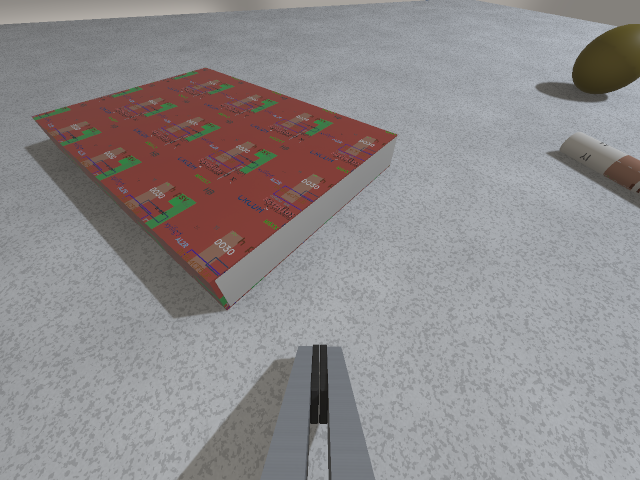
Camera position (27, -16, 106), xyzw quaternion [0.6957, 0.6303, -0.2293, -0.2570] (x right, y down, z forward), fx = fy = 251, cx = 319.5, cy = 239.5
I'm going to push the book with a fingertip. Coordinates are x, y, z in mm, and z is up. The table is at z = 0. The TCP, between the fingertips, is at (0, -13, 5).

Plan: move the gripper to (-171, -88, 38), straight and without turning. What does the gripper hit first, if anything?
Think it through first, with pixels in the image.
Path of the gripper's tip: (319, 358) to (187, 94)
Height above the table: 5 mm to 38 mm
After 42 mm, a finger hits the book at (255, 255).
Answer: The book
